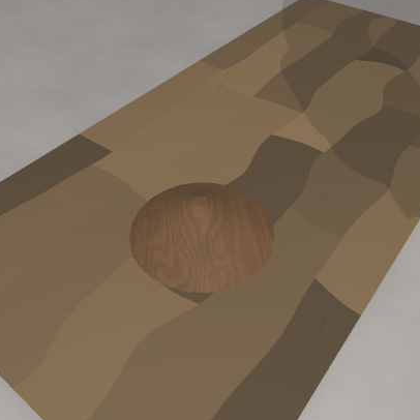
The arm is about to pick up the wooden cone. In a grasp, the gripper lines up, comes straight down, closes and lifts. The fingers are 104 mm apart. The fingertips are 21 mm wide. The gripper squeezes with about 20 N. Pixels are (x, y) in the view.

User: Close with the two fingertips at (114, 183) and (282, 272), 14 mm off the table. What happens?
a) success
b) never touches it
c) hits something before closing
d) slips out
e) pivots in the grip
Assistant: d
